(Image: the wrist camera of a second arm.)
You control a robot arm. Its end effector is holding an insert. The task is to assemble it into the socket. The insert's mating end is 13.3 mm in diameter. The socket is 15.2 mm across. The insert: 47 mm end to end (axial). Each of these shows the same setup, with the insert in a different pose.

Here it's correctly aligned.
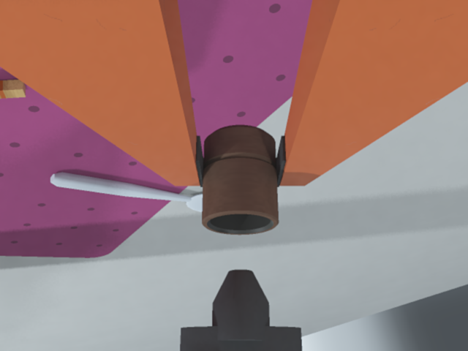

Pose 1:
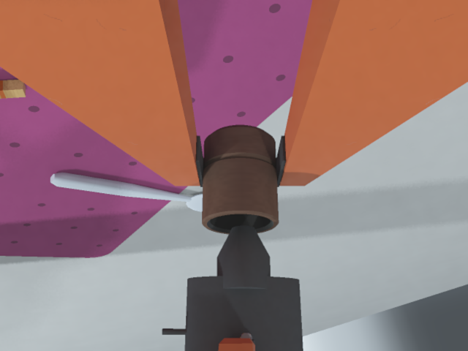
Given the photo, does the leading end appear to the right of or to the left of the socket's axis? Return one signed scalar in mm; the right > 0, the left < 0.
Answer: 0.7
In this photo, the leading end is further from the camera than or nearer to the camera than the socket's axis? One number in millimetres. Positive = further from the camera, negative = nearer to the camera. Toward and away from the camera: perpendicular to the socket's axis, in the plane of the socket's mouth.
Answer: 3.3
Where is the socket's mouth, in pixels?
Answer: (240, 224)
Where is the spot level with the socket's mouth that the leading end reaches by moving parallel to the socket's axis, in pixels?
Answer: (243, 228)

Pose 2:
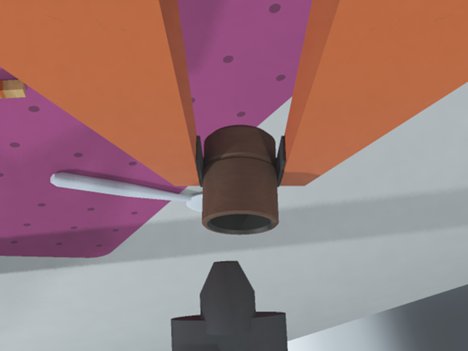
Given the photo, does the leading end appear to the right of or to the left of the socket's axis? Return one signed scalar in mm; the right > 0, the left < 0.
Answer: -3.6
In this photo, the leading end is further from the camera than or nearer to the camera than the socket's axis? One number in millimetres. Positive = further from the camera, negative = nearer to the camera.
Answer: 0.2
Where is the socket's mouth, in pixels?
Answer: (240, 224)
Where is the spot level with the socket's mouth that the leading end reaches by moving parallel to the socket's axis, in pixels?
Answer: (225, 224)

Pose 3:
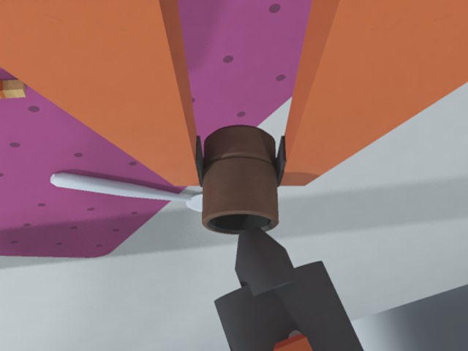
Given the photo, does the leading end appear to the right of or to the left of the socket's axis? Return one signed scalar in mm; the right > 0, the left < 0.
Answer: 2.3
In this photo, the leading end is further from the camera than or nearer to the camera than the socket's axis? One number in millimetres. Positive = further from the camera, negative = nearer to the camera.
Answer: -0.2
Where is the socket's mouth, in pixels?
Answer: (240, 224)
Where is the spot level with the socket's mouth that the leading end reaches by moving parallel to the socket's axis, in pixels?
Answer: (249, 224)

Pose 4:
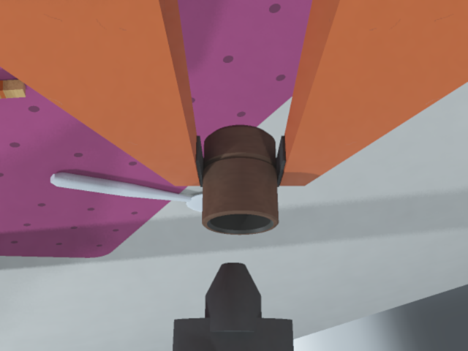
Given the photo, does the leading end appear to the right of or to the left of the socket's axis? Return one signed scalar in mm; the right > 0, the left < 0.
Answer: -1.8
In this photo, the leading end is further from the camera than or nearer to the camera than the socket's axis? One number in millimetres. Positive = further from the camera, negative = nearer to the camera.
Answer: 1.1
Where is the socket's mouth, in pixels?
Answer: (240, 224)
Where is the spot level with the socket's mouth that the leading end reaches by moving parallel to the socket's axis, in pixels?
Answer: (233, 225)
